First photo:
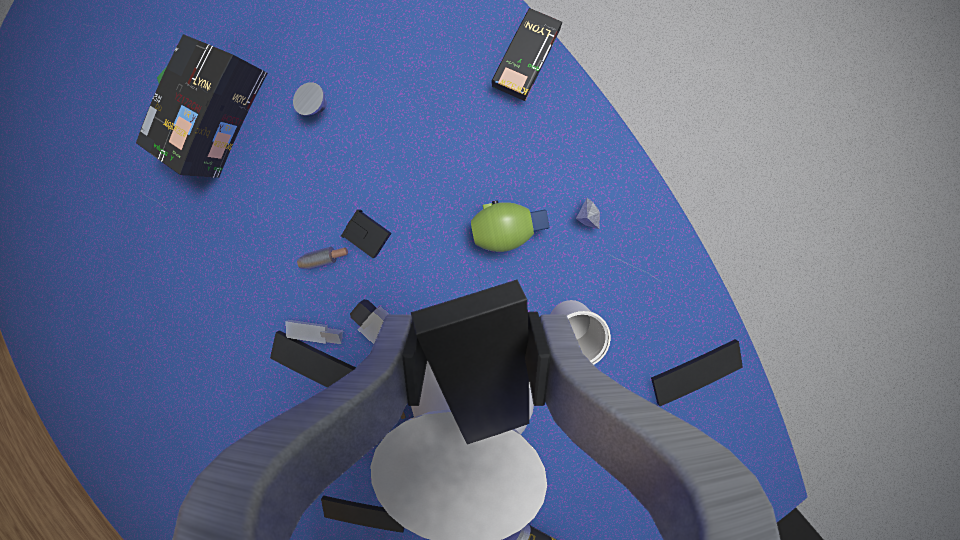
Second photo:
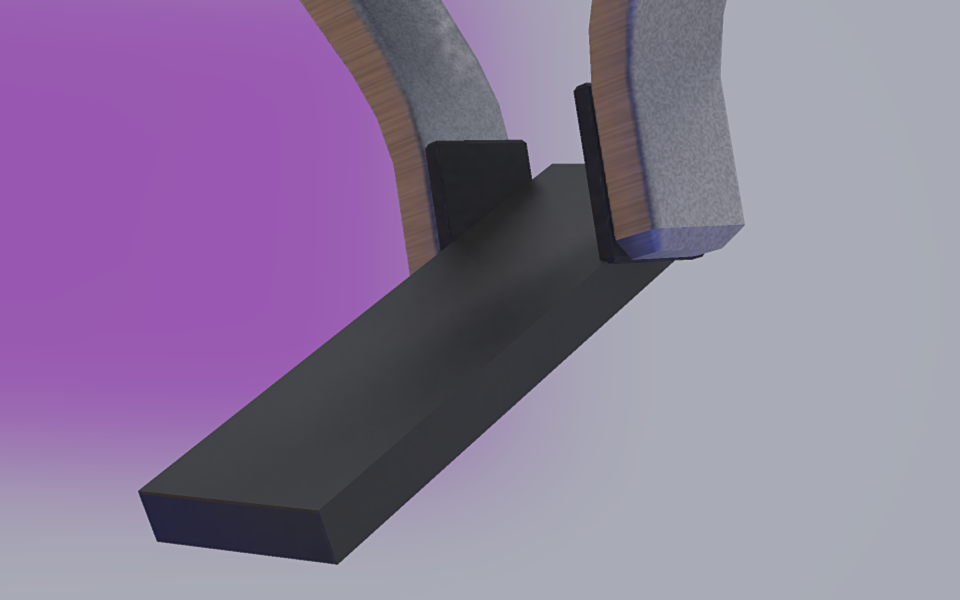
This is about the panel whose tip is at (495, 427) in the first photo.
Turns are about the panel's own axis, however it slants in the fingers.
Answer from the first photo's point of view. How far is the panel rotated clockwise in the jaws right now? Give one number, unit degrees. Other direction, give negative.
-16.9
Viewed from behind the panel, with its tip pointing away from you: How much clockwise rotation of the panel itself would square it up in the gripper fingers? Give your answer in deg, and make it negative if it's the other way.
16.9
